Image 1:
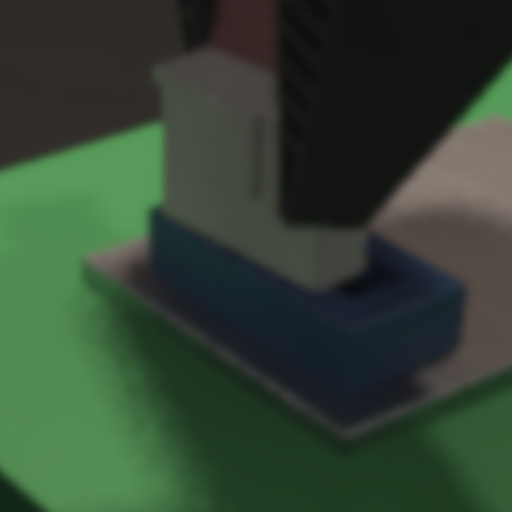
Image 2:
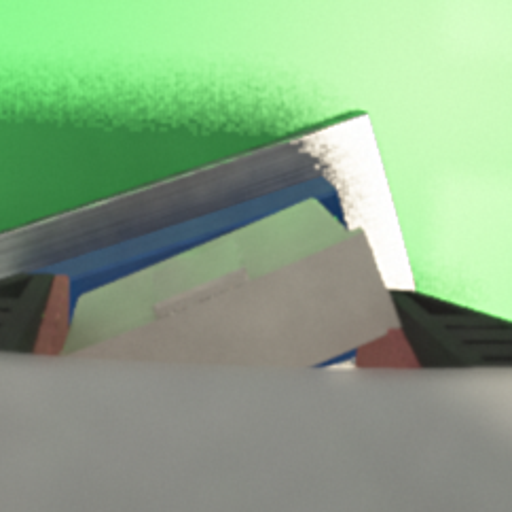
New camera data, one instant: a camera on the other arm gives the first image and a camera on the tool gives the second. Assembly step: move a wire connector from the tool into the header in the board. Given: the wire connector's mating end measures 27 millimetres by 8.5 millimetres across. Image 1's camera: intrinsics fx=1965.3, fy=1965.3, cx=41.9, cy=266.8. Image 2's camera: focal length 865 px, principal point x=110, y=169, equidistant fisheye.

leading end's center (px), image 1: x=259, y=240
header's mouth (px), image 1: x=302, y=242
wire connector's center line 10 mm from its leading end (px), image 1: x=262, y=167
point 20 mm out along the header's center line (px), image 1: x=311, y=91
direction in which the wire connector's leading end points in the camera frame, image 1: [0.02, 0.87, 0.49]
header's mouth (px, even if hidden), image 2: x=194, y=328
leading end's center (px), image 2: x=210, y=284
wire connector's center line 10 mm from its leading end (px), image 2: x=217, y=313
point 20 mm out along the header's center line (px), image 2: x=204, y=406
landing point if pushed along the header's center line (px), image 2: x=210, y=283
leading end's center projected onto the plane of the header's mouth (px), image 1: x=259, y=242
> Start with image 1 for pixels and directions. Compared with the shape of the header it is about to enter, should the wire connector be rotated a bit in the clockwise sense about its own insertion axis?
Yes
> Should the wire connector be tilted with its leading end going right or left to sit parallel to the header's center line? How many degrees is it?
1° left
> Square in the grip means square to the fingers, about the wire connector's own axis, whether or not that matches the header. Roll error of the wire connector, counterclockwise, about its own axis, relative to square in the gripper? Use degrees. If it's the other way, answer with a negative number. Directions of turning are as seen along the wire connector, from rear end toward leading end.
26
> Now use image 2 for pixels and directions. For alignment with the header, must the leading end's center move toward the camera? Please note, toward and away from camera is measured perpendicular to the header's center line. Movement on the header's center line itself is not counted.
no
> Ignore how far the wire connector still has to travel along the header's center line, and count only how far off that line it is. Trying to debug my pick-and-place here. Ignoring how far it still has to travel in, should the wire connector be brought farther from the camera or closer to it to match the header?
Farther
